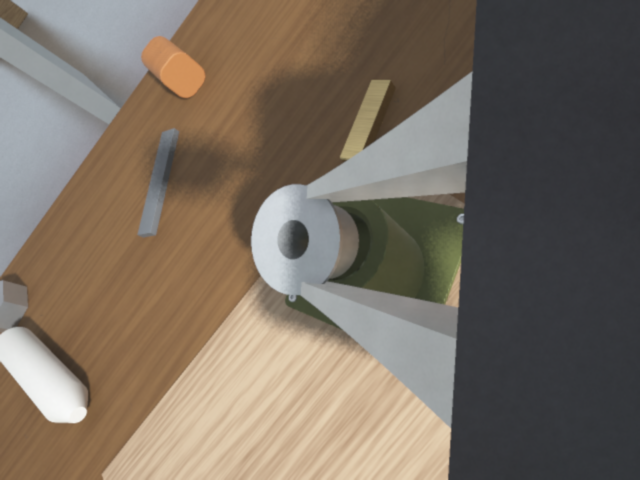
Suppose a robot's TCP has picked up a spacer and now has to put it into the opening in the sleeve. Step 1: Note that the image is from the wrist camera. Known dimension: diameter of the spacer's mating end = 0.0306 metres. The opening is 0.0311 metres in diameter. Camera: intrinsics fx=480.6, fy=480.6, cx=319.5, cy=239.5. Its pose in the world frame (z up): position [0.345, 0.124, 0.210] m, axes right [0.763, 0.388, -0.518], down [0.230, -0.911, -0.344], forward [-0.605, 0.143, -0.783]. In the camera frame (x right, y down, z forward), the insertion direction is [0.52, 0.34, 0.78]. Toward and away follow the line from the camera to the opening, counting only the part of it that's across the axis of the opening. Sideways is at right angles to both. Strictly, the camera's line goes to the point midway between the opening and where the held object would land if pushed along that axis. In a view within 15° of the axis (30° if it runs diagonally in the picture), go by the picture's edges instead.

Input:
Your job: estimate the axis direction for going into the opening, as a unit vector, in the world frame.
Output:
[0.00, 0.00, -1.00]
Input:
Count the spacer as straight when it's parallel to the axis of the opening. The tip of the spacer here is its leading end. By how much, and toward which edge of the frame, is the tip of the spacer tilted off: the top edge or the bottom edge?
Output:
16° toward the top edge
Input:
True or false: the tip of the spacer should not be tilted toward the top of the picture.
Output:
True
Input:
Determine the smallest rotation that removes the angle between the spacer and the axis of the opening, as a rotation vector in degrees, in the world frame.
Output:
[-18, -4, 0]
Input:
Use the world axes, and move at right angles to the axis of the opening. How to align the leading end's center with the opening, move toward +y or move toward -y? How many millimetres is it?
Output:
+y, 1.7 mm
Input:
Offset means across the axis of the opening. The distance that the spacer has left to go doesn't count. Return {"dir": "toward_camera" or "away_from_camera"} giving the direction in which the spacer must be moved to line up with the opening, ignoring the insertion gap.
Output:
{"dir": "away_from_camera"}
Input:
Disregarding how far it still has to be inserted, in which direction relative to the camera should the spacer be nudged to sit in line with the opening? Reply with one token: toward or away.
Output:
away
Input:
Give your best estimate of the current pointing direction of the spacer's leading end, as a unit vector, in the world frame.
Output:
[-0.06, 0.30, -0.95]
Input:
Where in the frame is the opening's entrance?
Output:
[335, 244]
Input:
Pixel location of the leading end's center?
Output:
[326, 241]
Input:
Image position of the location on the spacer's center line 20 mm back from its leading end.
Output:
[297, 239]
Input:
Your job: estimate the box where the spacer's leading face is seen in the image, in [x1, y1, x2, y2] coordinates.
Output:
[296, 204, 358, 278]
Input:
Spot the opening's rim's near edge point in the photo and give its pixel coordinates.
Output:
[360, 261]
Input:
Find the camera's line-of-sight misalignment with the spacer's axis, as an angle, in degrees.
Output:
33 degrees
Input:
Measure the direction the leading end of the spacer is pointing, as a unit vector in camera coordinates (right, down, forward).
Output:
[0.56, 0.04, 0.83]
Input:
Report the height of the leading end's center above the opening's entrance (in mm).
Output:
8.7 mm
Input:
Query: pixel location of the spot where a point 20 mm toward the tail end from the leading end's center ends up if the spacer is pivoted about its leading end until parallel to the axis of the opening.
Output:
[299, 223]
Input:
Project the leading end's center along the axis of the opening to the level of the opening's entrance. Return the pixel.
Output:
[336, 248]
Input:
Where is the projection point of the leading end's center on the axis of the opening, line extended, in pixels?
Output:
[325, 236]
